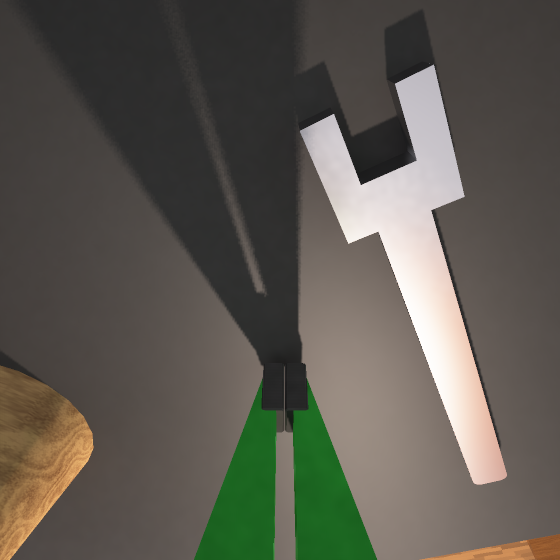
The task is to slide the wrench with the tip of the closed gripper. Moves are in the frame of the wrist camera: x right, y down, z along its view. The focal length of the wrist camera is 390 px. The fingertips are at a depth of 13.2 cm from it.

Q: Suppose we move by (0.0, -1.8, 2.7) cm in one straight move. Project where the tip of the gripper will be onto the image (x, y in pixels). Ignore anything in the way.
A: (284, 313)

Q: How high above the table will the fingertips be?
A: -2.9 cm

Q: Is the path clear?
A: No.
